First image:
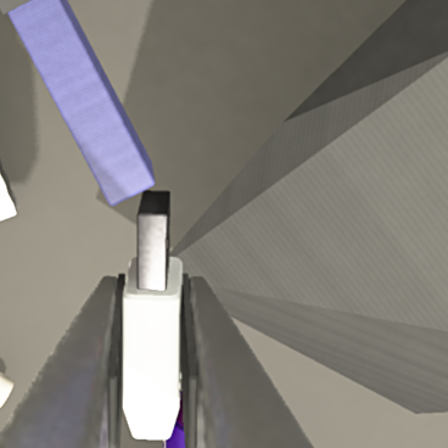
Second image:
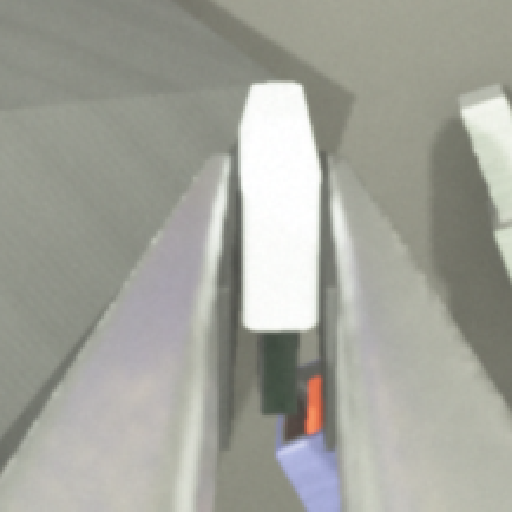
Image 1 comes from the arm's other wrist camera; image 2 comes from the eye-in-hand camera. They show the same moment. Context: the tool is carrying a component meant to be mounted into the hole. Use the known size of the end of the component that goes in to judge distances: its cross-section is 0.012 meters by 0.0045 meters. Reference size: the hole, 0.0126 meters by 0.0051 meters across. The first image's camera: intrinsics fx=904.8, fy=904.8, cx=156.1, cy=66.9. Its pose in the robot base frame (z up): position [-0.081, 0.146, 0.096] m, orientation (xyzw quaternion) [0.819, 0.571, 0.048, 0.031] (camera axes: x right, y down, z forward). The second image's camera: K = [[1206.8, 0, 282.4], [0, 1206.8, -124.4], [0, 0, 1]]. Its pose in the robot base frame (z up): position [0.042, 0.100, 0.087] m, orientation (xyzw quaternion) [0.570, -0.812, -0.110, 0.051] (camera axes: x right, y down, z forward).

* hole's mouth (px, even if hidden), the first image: (132, 184)
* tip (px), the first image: (154, 201)
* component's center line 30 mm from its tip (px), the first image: (153, 381)
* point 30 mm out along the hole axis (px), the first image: (218, 348)
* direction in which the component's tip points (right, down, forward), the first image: [0.01, -0.99, -0.17]
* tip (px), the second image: (276, 386)
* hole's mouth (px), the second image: (304, 400)
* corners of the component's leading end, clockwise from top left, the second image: (256, 358), (292, 357), (298, 415), (260, 416)
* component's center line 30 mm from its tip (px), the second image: (278, 153)
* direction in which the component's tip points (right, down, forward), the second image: [-0.01, 0.99, 0.17]
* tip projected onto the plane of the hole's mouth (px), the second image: (291, 410)
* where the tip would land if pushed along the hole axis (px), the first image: (143, 180)
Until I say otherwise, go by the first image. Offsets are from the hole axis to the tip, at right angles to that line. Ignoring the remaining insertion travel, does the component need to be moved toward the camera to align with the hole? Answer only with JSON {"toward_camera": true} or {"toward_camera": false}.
{"toward_camera": false}
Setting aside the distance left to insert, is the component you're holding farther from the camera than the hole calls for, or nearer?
Nearer
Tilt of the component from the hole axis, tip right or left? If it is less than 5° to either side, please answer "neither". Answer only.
right
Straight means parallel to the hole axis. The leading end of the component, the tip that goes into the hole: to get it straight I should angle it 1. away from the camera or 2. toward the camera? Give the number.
1
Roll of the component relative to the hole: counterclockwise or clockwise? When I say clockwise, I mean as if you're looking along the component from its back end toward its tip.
counterclockwise
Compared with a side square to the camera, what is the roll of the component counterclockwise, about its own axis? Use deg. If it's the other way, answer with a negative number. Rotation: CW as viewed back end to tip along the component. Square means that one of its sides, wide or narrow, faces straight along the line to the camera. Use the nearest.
3
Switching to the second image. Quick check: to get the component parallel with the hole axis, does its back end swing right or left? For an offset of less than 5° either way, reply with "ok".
left
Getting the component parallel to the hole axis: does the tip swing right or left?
right
